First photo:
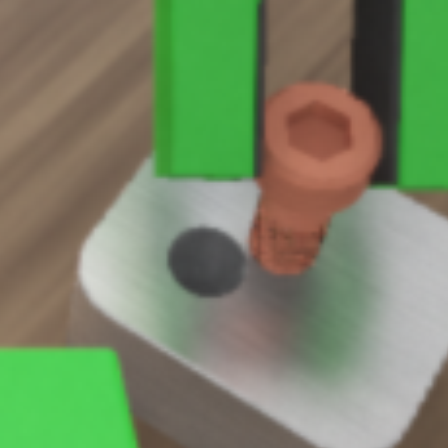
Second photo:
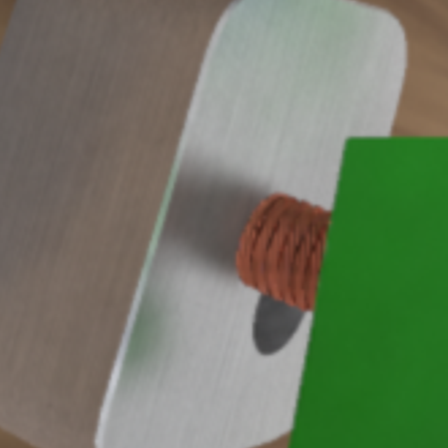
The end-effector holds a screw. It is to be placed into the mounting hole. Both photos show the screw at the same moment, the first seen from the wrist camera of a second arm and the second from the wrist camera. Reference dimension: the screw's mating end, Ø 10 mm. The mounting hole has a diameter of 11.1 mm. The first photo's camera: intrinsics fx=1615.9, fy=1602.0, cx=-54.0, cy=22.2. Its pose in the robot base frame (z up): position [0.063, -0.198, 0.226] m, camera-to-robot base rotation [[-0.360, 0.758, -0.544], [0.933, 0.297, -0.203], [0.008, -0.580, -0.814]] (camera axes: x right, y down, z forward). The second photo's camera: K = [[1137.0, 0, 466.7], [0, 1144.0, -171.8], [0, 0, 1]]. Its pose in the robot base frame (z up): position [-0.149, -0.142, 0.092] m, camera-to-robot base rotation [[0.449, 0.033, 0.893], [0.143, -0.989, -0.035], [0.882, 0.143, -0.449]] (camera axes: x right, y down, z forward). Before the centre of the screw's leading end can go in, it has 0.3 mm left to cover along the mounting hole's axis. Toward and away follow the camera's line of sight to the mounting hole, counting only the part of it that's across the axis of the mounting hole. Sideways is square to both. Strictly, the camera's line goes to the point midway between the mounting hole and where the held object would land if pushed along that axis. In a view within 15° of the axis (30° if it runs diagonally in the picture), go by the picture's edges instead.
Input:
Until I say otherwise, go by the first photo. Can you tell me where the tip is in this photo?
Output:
(283, 244)
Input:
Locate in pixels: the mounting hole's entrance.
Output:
(207, 261)
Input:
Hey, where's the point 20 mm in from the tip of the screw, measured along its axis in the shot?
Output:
(305, 175)
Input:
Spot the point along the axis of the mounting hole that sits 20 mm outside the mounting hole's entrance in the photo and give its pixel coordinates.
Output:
(228, 190)
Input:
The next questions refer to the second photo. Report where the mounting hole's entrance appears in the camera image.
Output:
(284, 302)
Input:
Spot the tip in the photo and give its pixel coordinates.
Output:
(263, 237)
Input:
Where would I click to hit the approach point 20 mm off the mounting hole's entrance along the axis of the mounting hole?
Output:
(444, 368)
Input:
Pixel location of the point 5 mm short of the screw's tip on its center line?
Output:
(303, 253)
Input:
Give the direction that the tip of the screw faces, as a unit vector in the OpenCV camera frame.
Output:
[-0.89, -0.17, 0.42]
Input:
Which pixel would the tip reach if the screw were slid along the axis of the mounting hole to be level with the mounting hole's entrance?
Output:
(261, 236)
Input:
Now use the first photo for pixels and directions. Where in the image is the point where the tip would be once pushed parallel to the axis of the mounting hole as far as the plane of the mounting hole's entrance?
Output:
(282, 245)
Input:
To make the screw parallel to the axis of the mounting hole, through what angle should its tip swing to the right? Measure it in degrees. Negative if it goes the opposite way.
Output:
-2
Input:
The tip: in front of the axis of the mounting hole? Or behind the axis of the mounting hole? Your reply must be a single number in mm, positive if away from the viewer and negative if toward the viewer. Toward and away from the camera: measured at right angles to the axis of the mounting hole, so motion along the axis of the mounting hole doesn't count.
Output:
6.4
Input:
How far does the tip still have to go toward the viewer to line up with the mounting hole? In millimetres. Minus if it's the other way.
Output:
6.4
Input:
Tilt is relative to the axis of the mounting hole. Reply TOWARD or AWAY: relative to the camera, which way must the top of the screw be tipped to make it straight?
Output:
AWAY
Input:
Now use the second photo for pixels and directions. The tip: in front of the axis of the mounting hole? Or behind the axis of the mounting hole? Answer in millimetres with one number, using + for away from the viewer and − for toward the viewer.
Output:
-9.8
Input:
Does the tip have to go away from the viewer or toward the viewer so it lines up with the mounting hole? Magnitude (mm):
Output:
9.8 mm away
